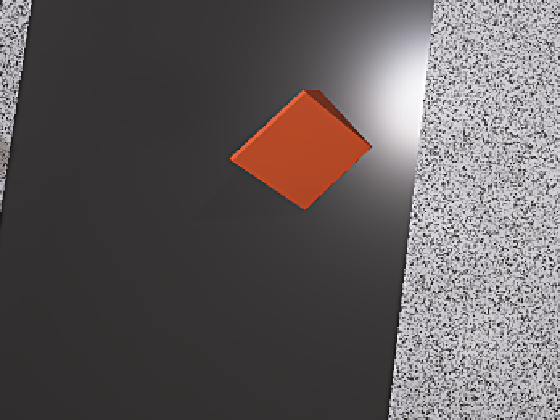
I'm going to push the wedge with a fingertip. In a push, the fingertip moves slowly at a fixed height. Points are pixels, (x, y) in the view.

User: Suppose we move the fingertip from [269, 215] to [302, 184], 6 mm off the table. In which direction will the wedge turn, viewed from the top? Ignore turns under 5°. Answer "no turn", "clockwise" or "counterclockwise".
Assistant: counterclockwise
